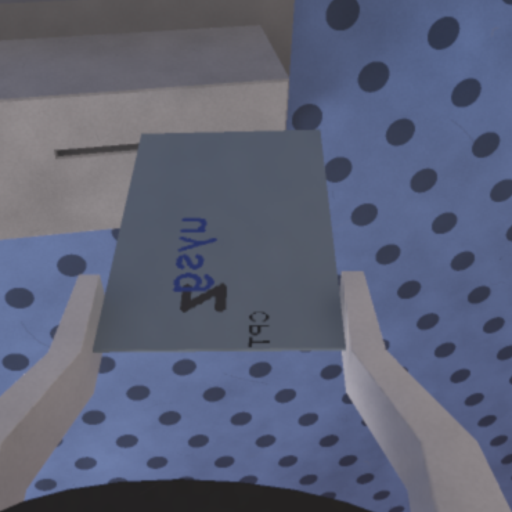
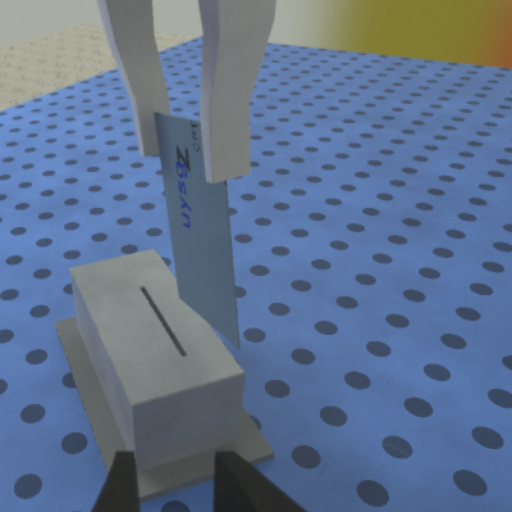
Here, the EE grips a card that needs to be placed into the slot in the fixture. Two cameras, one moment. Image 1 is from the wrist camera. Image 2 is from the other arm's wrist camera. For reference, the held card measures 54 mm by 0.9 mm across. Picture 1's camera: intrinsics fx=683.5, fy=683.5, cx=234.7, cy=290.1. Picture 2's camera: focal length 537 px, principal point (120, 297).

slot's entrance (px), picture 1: (144, 147)
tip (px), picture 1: (230, 132)
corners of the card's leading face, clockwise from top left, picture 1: (146, 133), (315, 129), (315, 131), (146, 135)
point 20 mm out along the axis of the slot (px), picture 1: (150, 180)
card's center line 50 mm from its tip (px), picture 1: (224, 240)
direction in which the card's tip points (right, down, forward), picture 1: [0.03, -0.70, 0.71]
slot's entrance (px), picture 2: (162, 318)
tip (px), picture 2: (206, 320)
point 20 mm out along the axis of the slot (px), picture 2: (161, 284)
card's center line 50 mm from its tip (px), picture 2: (194, 211)
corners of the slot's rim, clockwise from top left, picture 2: (140, 287), (144, 286), (187, 354), (182, 355)
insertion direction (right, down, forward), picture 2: [0.06, 0.79, 0.60]
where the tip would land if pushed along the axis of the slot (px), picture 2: (205, 345)
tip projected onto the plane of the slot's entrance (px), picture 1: (222, 109)
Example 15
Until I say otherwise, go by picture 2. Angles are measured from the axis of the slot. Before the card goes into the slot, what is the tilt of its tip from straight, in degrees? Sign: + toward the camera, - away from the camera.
+9.7°
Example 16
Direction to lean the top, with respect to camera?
Toward the camera.
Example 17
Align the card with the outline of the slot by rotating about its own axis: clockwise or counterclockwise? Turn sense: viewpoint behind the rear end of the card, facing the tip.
clockwise
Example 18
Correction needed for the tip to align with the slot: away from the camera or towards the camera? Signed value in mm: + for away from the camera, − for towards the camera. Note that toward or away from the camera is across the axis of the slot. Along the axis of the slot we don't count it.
18.9
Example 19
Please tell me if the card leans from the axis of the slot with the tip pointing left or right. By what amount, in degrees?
right, 7.2°
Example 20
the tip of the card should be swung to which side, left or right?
left
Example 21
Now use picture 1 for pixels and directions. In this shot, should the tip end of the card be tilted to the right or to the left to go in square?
It should be tilted to the left.
